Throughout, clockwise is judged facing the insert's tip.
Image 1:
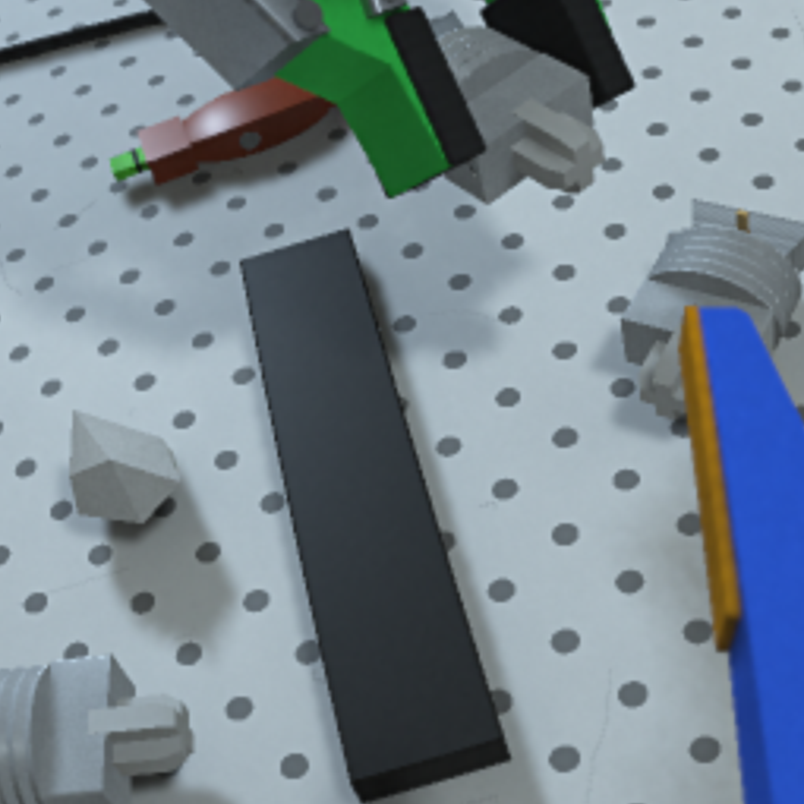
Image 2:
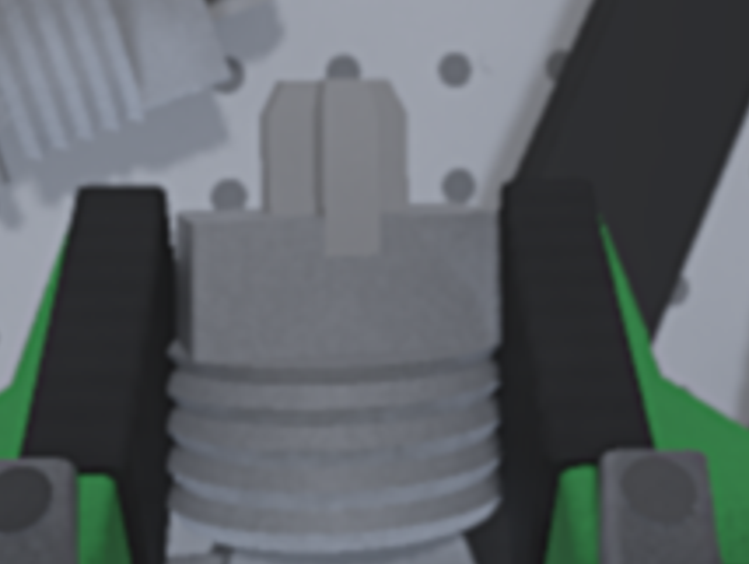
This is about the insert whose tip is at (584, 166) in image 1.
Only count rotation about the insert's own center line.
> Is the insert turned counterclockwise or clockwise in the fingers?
counterclockwise
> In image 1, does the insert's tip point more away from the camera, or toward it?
toward
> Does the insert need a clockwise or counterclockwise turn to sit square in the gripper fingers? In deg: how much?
clockwise, 14 deg
